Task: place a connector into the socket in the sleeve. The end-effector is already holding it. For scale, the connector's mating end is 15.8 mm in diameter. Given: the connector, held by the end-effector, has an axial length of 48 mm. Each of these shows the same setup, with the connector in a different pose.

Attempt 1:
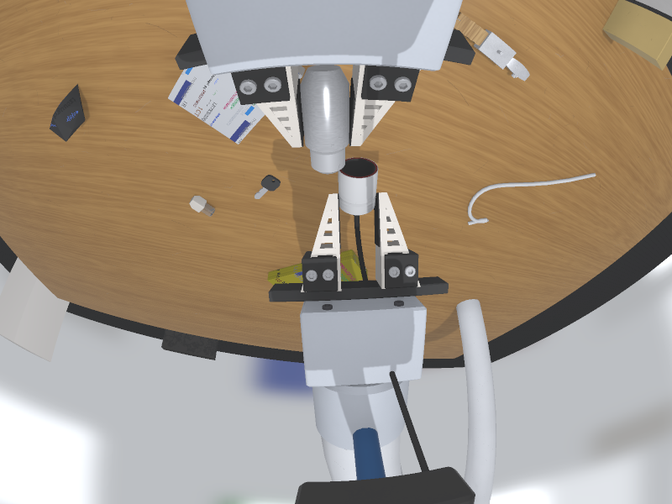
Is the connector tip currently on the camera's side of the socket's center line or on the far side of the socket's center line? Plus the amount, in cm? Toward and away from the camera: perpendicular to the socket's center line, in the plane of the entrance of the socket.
Camera's side, 0.07 cm
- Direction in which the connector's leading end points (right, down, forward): [0.02, 0.64, 0.77]
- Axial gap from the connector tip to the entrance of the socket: 0.03 cm

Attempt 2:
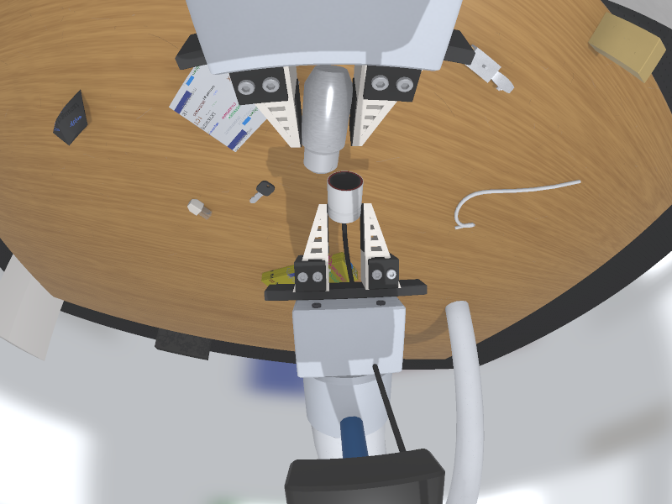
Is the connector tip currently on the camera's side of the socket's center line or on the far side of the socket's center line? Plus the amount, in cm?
Camera's side, 0.93 cm
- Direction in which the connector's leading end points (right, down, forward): [-0.12, 0.63, 0.77]
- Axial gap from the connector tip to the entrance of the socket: 1.41 cm

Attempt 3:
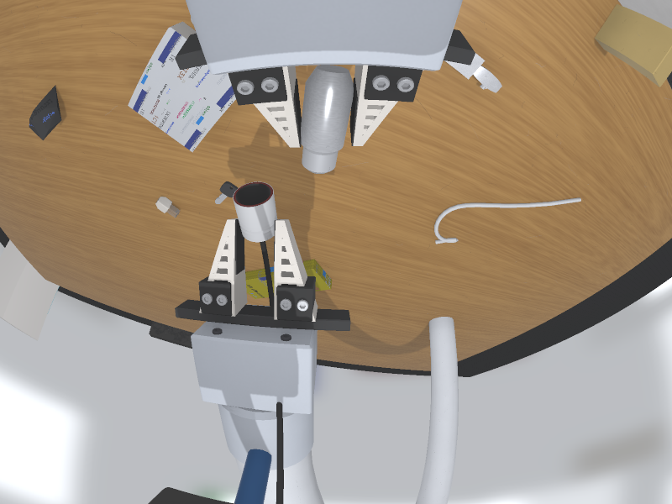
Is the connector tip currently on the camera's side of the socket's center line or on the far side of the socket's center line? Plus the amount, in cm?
Far side, 0.86 cm
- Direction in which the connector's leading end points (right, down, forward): [-0.15, 0.63, 0.76]
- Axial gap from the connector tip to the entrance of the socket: 0.53 cm

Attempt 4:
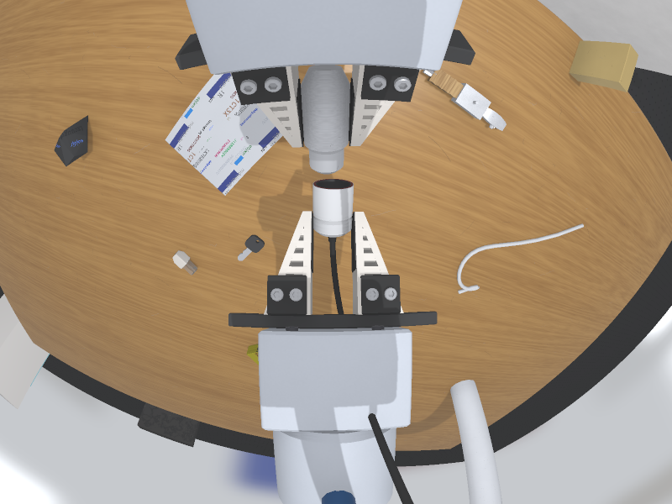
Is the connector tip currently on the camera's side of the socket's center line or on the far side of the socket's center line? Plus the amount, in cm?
Far side, 0.38 cm
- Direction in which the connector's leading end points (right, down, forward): [0.00, 0.66, 0.75]
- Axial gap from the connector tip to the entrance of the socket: 0.67 cm

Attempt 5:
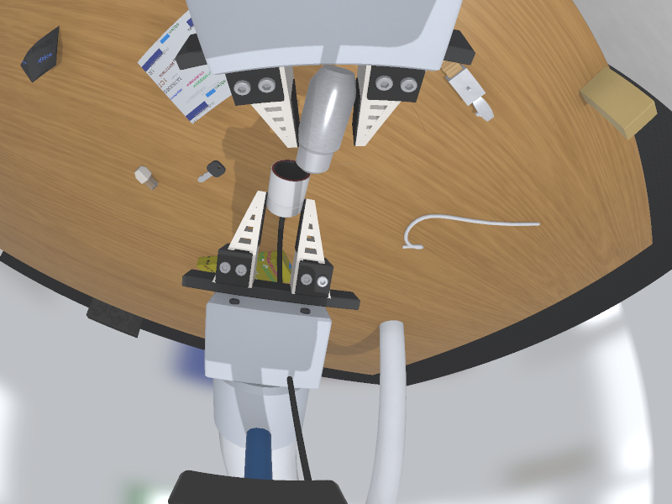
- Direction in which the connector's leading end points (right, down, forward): [-0.26, 0.65, 0.72]
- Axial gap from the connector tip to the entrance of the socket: 0.38 cm

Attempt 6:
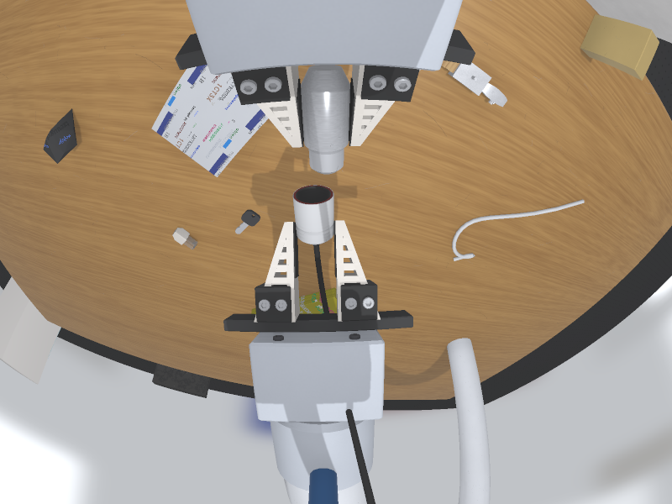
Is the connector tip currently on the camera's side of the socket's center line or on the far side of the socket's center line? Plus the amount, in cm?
Far side, 0.77 cm
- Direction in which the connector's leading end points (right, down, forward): [0.00, 0.66, 0.75]
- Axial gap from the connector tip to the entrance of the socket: 0.97 cm
